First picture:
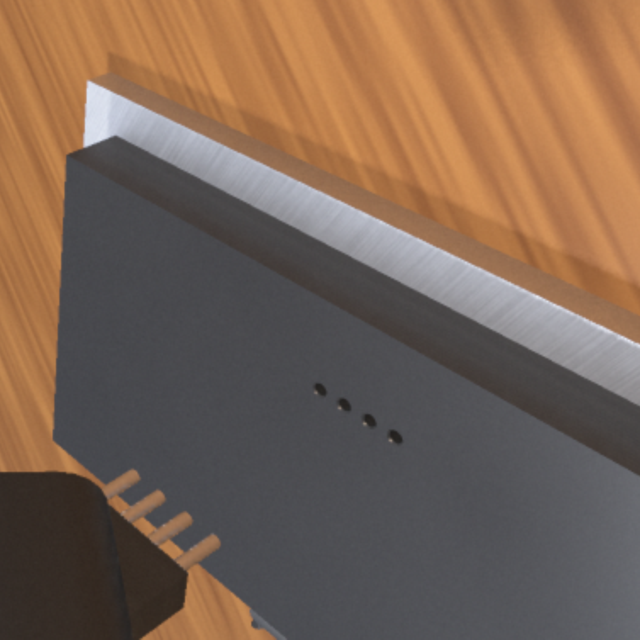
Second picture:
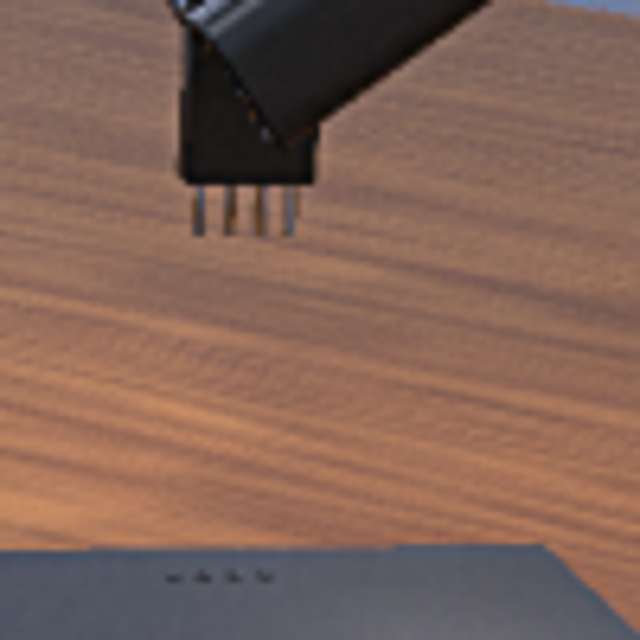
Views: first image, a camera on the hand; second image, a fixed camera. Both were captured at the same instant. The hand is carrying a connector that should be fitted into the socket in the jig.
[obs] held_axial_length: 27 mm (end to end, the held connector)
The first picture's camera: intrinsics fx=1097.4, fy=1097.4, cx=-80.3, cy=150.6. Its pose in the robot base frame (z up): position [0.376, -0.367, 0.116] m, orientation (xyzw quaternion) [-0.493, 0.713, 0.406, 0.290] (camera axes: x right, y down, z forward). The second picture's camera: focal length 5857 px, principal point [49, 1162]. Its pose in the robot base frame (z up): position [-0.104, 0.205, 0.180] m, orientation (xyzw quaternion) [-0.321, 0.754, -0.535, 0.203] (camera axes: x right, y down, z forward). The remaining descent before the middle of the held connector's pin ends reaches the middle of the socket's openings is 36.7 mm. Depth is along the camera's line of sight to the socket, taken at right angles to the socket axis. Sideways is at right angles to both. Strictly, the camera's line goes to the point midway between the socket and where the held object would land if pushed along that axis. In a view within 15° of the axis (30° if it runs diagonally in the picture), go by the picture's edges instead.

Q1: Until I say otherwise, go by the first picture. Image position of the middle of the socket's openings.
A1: [356, 413]
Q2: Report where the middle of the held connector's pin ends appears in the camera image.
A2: [173, 507]
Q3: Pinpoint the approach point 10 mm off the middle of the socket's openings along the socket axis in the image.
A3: [303, 448]
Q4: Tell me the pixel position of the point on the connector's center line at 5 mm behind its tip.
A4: [137, 531]
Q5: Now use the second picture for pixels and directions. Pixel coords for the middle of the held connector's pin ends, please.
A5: [243, 235]
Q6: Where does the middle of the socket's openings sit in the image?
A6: [218, 576]
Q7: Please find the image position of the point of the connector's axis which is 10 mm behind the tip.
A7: [248, 147]
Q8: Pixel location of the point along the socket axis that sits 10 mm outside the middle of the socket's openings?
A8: [223, 489]
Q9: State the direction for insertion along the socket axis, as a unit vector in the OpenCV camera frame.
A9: [-0.04, 0.94, 0.34]
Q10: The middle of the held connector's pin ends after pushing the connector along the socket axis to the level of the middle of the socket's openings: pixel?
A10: [227, 553]
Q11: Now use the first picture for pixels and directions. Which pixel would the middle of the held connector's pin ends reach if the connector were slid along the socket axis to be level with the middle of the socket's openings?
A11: [395, 361]
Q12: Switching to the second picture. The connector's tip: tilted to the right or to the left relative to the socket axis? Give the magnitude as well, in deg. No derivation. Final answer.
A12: 0 deg
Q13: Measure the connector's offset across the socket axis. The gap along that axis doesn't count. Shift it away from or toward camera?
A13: Toward
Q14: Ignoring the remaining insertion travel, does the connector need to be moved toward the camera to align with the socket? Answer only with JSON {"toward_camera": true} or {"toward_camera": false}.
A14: {"toward_camera": true}
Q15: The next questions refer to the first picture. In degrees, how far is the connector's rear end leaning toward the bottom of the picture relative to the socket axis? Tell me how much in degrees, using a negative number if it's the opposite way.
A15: 0
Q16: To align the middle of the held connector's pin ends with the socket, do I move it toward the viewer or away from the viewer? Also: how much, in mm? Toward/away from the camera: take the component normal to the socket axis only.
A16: Away, 10 mm
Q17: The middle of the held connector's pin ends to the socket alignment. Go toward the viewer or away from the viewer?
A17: Away
